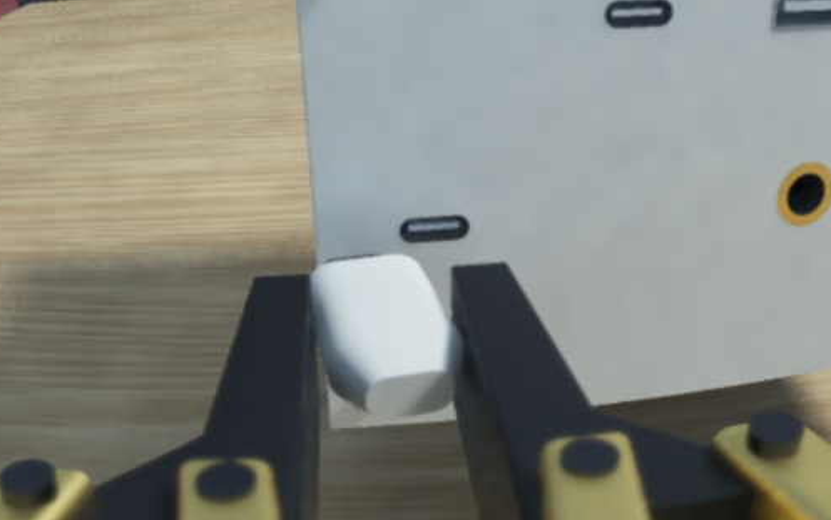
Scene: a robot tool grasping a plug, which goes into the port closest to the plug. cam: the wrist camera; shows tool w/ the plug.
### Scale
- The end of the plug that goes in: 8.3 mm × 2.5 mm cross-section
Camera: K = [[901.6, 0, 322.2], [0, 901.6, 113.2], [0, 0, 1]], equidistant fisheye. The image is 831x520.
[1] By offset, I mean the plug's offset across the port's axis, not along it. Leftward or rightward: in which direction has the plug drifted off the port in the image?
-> Leftward
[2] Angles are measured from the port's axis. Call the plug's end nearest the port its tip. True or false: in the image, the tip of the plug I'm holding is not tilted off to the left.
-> False
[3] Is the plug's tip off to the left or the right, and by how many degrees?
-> The left, 9°
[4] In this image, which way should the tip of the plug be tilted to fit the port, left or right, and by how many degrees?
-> Right, 9 degrees
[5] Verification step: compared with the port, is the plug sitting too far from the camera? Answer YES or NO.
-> YES
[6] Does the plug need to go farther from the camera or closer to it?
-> Closer to the camera, by 2.2 mm.
